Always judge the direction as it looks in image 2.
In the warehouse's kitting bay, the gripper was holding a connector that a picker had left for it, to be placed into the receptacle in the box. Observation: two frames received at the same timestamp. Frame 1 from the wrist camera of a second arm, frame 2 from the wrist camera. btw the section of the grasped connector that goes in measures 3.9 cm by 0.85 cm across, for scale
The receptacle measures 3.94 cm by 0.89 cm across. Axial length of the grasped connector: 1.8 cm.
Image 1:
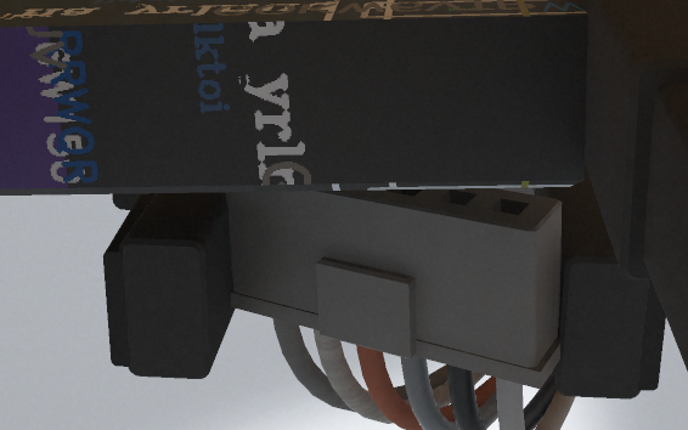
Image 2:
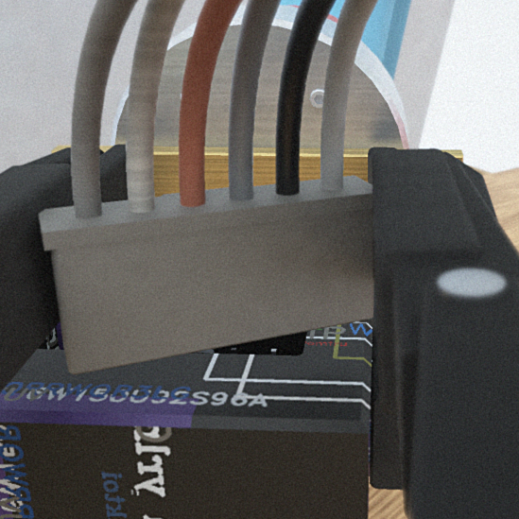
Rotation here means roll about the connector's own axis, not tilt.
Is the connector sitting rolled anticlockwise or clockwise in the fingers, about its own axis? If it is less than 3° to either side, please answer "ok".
anticlockwise

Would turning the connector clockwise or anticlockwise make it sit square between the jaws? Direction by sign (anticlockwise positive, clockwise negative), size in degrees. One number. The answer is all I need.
-25

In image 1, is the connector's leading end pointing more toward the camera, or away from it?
toward
